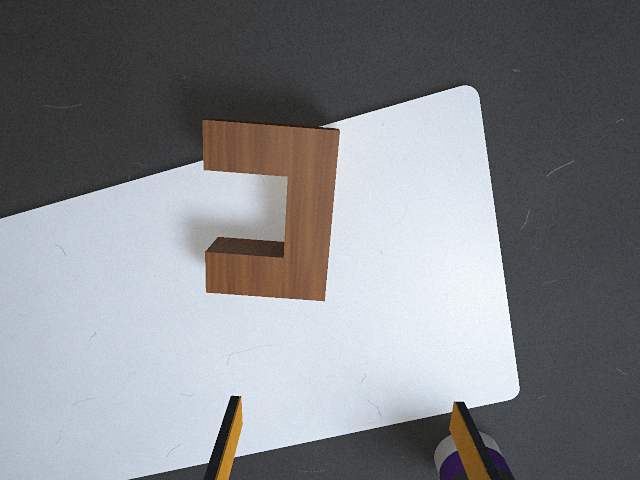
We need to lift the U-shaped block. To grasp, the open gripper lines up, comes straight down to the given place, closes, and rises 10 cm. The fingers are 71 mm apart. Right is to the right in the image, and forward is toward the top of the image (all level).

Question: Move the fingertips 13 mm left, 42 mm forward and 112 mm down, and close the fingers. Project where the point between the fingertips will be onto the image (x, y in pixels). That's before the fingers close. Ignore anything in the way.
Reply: (315, 211)

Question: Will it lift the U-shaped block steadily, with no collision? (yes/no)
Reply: yes

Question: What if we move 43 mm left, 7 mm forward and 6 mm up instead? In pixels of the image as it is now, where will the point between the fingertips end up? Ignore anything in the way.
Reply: (214, 409)

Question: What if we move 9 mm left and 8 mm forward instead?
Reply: (320, 392)

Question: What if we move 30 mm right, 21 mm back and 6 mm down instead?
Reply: (425, 448)
